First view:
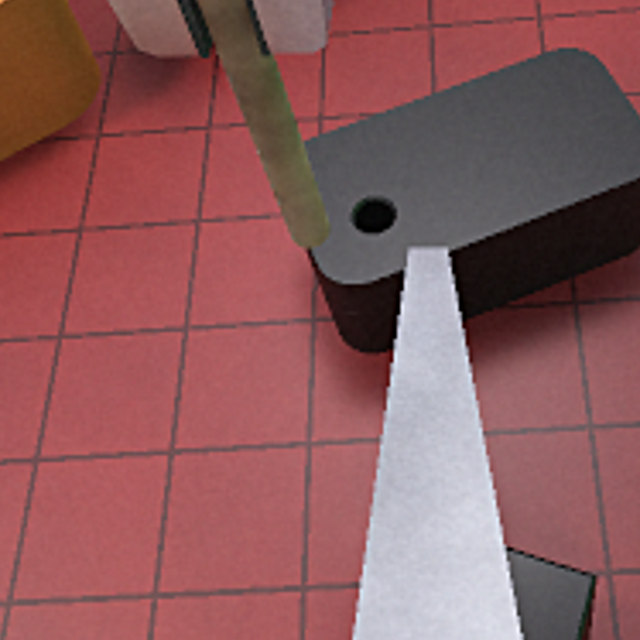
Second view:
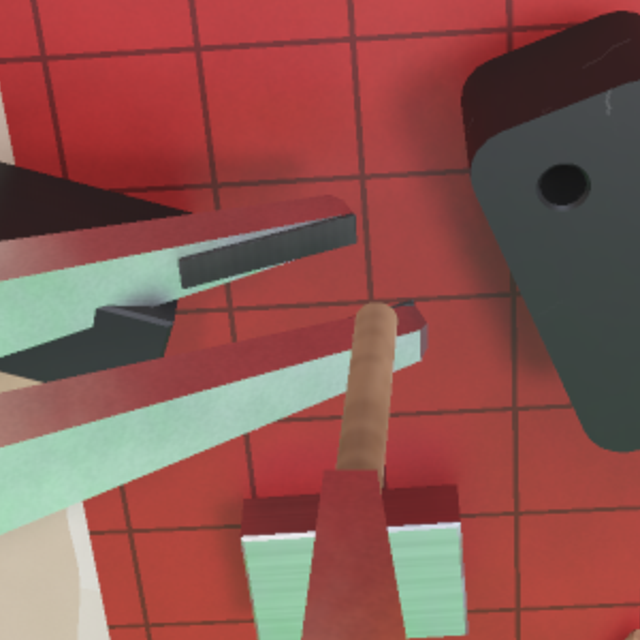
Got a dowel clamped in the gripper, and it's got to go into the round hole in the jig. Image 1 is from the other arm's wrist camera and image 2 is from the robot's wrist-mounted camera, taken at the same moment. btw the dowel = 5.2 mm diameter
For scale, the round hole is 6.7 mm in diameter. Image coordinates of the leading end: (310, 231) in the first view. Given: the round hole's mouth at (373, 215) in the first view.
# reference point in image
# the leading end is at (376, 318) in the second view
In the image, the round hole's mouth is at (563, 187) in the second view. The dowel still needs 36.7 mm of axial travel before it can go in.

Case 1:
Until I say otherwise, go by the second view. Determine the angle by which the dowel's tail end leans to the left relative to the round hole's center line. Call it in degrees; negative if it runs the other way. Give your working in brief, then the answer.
Leading end at (376, 318)
20 mm back along its center line: (365, 415)
If it were straight, that would be at (378, 415)
The difference has a component of 12.6 px to the left
At about 8.76 px/mm, that's 12.6 / 8.76 = 1.4 mm
Its tail end leans asin(1.4 / 20) = 4° that way, so its leading end points to the right
Answer: 4

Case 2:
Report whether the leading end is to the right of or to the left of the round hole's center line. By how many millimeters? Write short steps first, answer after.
Leading end at (376, 318), round hole at (563, 187)
Gap along the axis ≈ 36.7 mm
Pushed straight in, it lands at (374, 176)
Its miss has a component of 186.6 px to the left
Scale that way ≈ 6.98 px/mm
Offset = 186.6 / 6.98 = 26.7 mm
Answer: Left, 26.7 mm

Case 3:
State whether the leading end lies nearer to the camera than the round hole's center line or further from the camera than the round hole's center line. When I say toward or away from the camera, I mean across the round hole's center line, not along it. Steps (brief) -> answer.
The second view: leading end at (376, 318), round hole at (563, 187)
The first view: leading end at (310, 231), round hole at (373, 215)
Let g be the gap along the axis, d the offset away from the second view's camera, and s the offset to the right in the second view
s ≈ -26.8 mm
In the second view it looks 10.6 mm out along the axis: 0.5 g + 0.86 d + 0.1 s = 10.6
In the first view it looks -0.3 mm out along the axis: 0.57 g - 0.08 d + 0.82 s = -0.3
Solving: g = 37.2 mm, d = -6.2 mm
Answer: Nearer
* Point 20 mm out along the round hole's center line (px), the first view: (357, 142)
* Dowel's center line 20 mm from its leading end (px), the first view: (279, 145)
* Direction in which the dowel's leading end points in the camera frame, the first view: [0.10, 0.54, 0.84]
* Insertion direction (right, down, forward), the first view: [0.10, 0.60, 0.80]
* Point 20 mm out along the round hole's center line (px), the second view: (579, 260)
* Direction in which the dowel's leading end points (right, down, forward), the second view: [0.09, -0.53, 0.84]
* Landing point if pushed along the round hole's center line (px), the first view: (351, 362)

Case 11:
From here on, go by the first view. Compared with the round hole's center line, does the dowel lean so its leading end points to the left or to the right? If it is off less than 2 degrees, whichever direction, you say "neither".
neither
